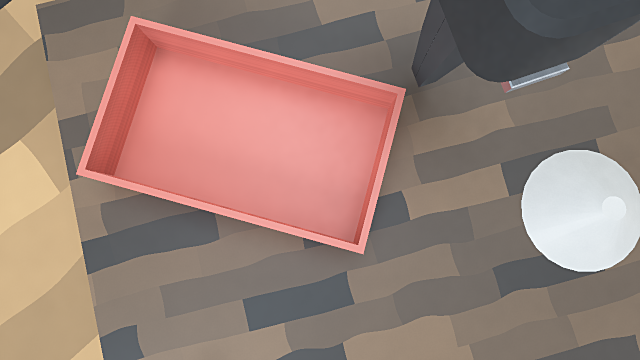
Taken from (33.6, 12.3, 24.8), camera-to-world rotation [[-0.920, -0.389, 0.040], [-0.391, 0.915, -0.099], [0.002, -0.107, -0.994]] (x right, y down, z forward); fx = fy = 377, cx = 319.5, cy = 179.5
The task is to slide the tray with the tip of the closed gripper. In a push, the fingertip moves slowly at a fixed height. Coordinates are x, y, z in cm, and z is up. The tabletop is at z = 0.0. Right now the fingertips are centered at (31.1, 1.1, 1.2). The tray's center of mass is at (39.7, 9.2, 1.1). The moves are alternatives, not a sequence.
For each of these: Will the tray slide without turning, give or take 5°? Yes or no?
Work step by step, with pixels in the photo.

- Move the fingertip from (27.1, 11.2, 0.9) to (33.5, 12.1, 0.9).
Center of mass: (250, 139)
Path: (422, 246) to (322, 219)
Looking along the push, its line passes 3.6 cm left of the center of mass.
Pushing on the left turns it clockwise.
Answer: No

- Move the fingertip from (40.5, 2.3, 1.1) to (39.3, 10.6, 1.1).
Center of mass: (250, 139)
Path: (282, 38) to (246, 161)
Looking along the push, its line passes 0.2 cm left of the center of mass.
That leaves almost no lever to turn it.
Answer: Yes
